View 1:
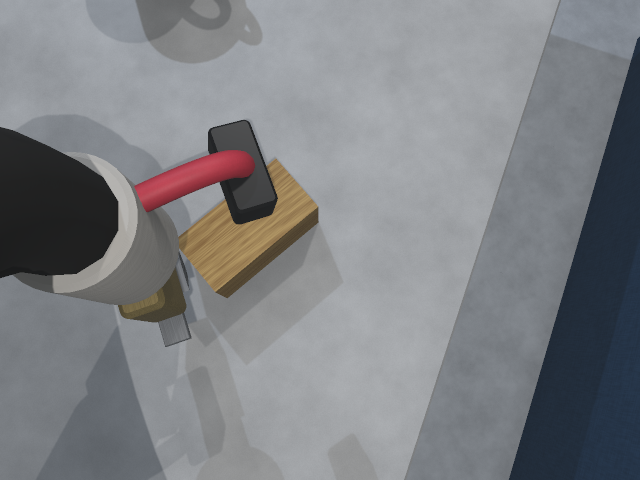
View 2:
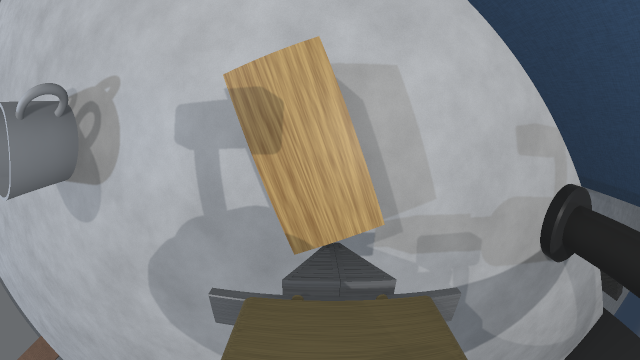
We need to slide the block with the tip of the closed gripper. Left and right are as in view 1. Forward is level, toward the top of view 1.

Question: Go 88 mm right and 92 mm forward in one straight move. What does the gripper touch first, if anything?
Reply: The block
